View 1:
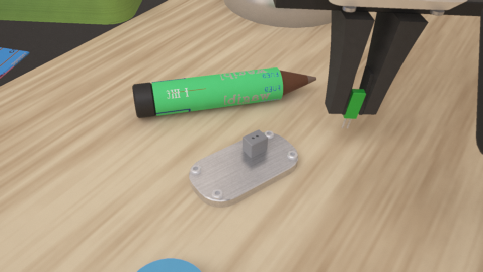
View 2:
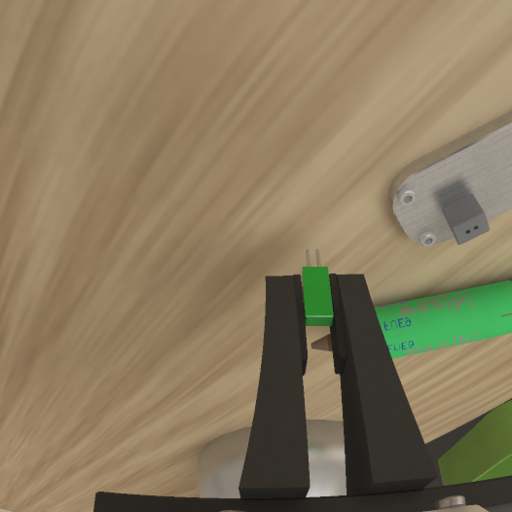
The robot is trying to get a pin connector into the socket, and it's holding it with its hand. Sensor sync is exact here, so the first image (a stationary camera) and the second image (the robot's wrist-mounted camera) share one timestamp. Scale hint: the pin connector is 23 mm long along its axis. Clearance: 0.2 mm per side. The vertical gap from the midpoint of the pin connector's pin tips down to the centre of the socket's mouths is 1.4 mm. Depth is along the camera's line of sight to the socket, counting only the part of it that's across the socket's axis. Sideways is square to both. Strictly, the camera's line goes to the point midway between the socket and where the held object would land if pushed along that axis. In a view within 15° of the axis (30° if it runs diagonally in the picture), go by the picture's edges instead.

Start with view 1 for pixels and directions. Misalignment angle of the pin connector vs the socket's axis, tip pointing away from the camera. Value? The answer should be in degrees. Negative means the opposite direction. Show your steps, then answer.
Tip at (344, 127)
20 mm back along its center line: (356, 96)
If it were straight, that would be at (352, 94)
The difference has a component of 0.6 px nearer to the camera
At about 1.26 px/mm, that's 0.6 / 1.26 = 0.5 mm
Its rear end leans asin(0.5 / 20) = 1° that way, so its tip points further from the camera
Final answer: 1
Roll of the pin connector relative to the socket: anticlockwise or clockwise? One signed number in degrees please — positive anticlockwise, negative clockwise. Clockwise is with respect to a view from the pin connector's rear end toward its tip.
-32
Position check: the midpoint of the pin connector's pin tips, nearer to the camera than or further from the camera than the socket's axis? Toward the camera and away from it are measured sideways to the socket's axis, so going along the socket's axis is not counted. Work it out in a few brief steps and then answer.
View 1: tip at (344, 127), socket at (255, 136)
View 2: tip at (312, 250), socket at (471, 230)
Let g be the gap along the axis, d the offset away from view 1's camera, and s the offset to the right in view 1
s ≈ 42.0 mm
In view 1 it looks 6.8 mm out along the axis: 0.75 g + 0.66 d - 0.09 s = 6.8
In view 2 it looks -36.6 mm across the axis (right is positive): -0.8 d - 0.6 s = -36.6
Solving: g = 1.6 mm, d = 14.3 mm
Final answer: further
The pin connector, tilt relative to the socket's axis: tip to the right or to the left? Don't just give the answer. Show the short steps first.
Tip at (344, 127)
20 mm back along its center line: (356, 96)
If it were straight, that would be at (352, 94)
The difference has a component of 4.4 px to the right
At about 2.23 px/mm, that's 4.4 / 2.23 = 2.0 mm
Its rear end leans asin(2.0 / 20) = 6° that way, so its tip points to the left
Final answer: left
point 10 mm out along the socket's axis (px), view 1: (256, 120)
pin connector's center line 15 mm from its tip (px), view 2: (316, 294)
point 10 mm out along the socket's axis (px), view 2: (486, 256)
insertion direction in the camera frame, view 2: [-0.01, -0.75, 0.66]
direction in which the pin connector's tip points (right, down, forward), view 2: [0.08, -0.72, 0.69]
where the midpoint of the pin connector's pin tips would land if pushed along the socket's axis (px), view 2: (311, 246)
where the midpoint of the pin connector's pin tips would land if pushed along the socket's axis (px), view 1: (344, 130)
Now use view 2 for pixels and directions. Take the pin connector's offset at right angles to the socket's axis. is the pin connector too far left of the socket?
yes
